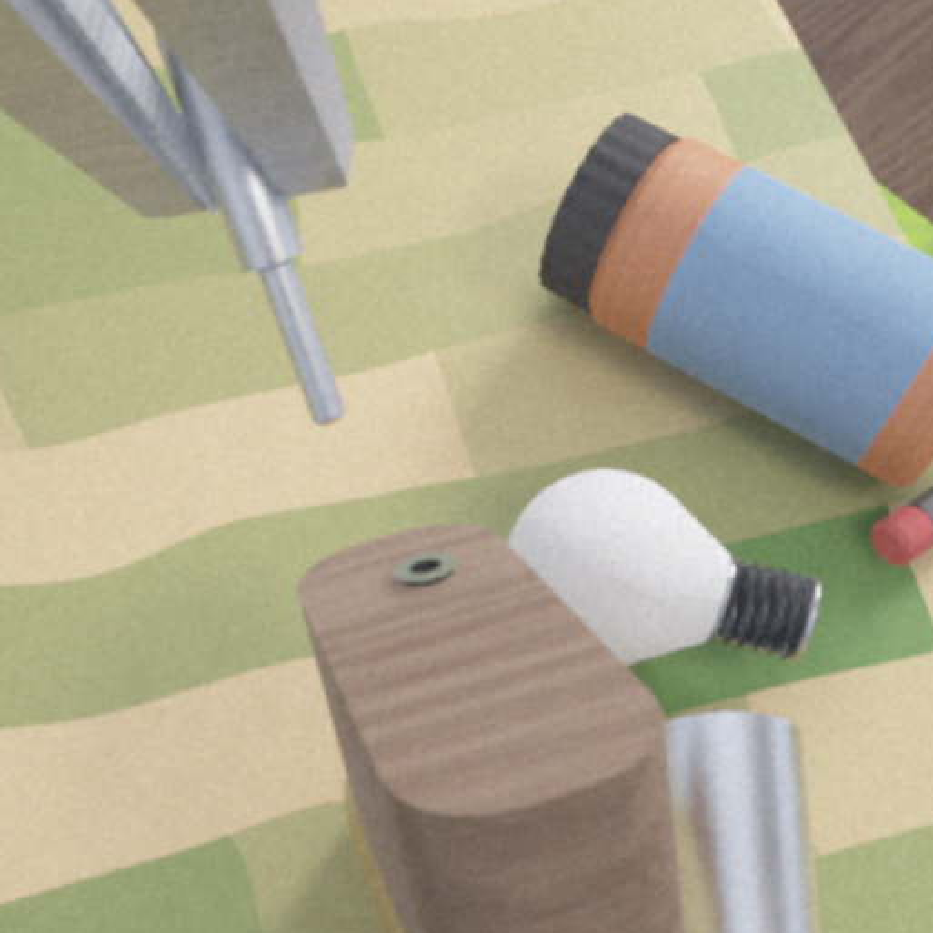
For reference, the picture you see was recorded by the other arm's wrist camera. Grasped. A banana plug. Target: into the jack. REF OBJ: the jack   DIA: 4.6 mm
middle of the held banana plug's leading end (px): (330, 420)
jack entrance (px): (425, 566)
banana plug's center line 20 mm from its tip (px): (266, 241)
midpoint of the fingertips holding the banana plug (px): (254, 189)
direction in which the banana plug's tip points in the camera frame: [0.31, 0.84, 0.44]
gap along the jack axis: 27.4 mm
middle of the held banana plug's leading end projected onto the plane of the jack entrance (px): (380, 632)
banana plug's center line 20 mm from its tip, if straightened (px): (287, 236)

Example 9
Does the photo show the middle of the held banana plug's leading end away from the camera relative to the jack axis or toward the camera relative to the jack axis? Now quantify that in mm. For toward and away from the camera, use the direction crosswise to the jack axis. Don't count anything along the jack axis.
16.7 mm toward

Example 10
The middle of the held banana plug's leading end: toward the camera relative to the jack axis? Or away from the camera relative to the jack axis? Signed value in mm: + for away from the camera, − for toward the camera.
-16.7

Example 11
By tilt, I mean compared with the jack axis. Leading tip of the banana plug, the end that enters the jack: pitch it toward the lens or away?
Away

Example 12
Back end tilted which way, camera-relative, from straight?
Away from the camera.

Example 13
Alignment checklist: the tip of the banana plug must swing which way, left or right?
left

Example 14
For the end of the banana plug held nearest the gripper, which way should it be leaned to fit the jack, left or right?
right
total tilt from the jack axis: 7°
